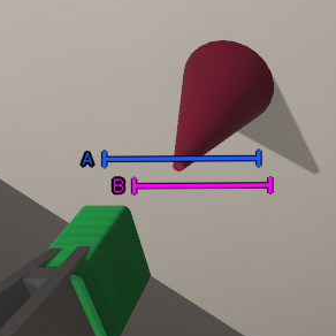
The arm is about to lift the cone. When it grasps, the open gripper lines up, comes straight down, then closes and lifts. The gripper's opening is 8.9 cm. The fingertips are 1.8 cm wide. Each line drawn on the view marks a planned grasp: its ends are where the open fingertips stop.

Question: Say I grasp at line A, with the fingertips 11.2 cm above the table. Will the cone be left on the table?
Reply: No.
